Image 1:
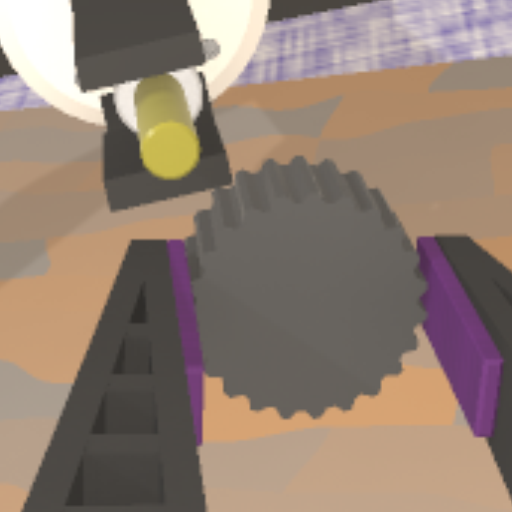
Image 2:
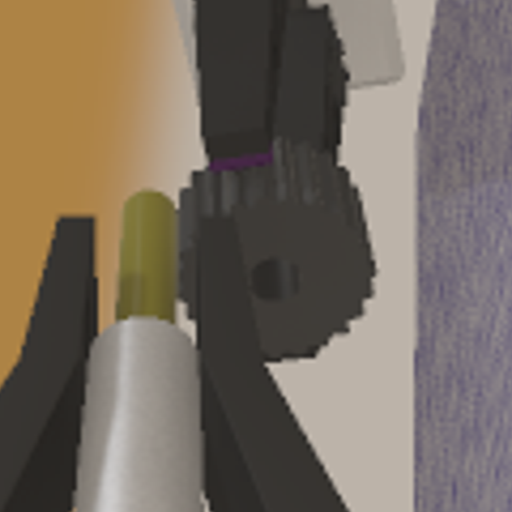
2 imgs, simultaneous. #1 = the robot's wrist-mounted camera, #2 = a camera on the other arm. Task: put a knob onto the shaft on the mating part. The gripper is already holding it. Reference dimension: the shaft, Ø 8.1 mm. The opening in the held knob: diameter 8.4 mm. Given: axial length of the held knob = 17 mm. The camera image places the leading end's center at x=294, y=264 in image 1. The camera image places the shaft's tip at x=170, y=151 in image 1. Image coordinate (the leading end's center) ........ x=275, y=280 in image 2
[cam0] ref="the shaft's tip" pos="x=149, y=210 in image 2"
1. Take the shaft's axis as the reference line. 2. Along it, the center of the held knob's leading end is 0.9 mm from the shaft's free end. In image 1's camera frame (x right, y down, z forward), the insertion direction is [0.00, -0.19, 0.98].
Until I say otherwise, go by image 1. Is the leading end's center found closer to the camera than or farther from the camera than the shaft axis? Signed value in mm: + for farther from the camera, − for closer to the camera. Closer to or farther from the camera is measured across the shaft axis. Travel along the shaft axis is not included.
20.6
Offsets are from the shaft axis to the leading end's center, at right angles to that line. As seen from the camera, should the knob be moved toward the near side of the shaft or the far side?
near
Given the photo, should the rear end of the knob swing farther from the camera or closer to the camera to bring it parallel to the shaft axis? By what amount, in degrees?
0°
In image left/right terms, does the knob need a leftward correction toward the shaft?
Yes
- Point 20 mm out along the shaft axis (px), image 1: x=180, y=195
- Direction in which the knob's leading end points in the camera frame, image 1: [0.03, -0.21, 0.98]
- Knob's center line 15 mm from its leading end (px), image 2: x=269, y=221
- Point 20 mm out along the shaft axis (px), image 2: x=151, y=142
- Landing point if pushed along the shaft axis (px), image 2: x=275, y=283
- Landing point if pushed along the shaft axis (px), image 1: x=293, y=261
